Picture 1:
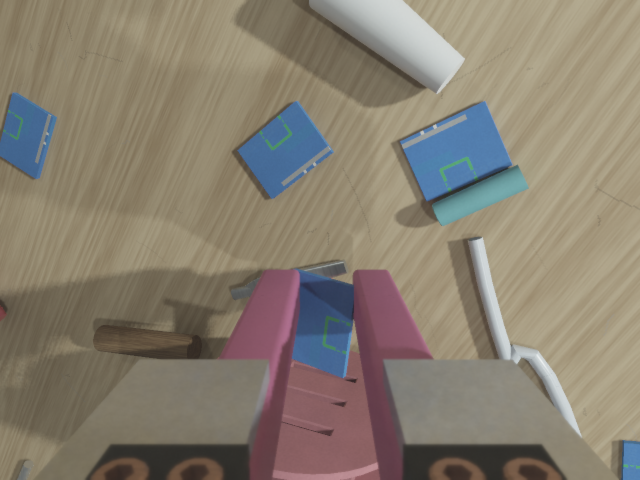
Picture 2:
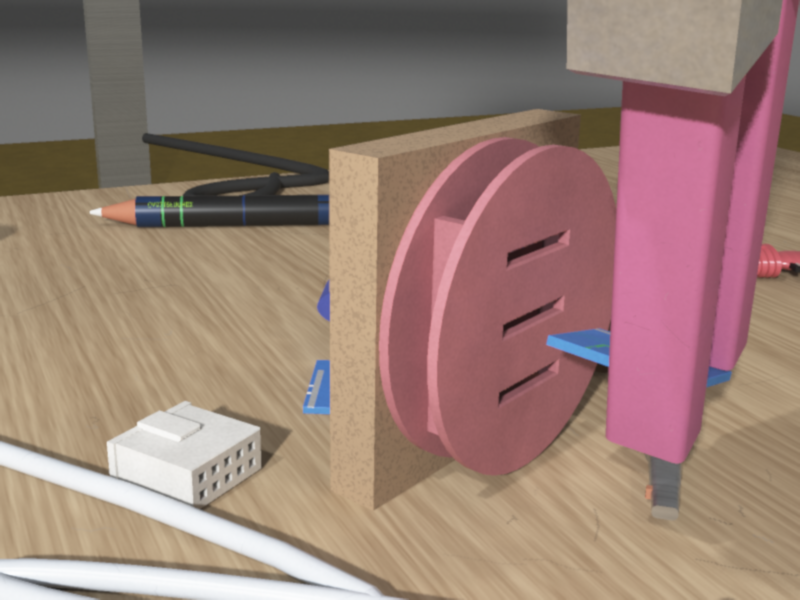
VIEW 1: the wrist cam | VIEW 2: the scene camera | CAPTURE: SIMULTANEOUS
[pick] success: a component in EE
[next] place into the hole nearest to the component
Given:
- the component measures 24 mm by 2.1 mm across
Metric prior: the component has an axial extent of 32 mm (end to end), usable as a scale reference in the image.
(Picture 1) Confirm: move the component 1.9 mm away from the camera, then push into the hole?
Not yet. That move goes the wrong way. Tilt the component's rear end 3° toward the camera, pivoting on its leading end. Turn it 13° counterclockwise, as seen from its rear end. Move the component 1.9 mm toward the camera. Then guide it straight in.
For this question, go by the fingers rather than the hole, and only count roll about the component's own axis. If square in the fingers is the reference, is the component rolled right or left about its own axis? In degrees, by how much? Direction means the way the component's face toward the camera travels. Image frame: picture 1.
Left, 29°
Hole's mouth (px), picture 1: (309, 394)
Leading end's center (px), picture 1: (313, 365)
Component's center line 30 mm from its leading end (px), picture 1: (323, 283)
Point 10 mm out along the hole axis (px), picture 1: (312, 368)
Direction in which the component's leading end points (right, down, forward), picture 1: [-0.12, 0.97, 0.22]
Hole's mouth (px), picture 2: (534, 317)
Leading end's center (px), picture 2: (573, 335)
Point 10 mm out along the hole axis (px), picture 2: (573, 328)
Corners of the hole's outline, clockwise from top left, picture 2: (504, 325), (563, 297), (562, 309), (503, 339)
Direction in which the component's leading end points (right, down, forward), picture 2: [-0.77, -0.27, 0.58]
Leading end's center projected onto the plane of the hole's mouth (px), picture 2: (534, 324)
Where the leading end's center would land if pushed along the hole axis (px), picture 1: (310, 391)
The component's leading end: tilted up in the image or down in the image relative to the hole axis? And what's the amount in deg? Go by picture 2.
Up, 3°
